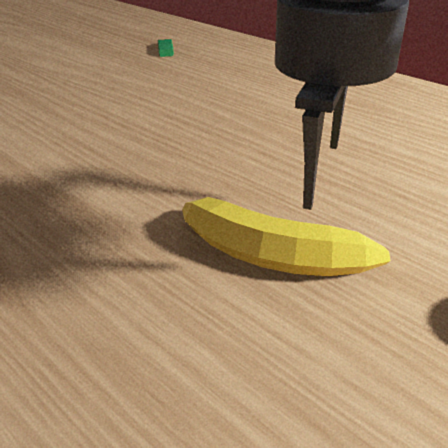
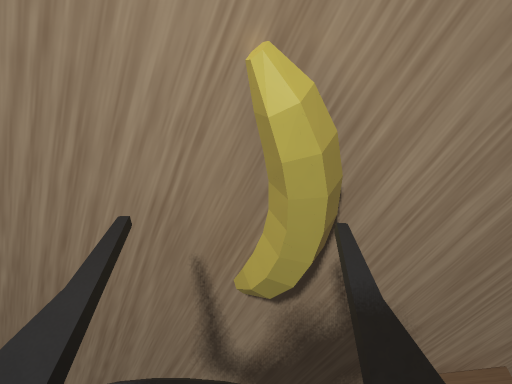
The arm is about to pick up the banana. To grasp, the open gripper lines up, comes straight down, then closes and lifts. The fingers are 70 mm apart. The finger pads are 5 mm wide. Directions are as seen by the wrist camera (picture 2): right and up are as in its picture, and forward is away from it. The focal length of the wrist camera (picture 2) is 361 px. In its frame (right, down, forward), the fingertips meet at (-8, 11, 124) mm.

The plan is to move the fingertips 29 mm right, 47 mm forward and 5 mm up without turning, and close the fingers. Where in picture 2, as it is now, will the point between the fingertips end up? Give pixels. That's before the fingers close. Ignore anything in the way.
(301, 203)

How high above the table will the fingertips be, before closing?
8 mm

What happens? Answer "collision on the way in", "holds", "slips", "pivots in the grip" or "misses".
holds
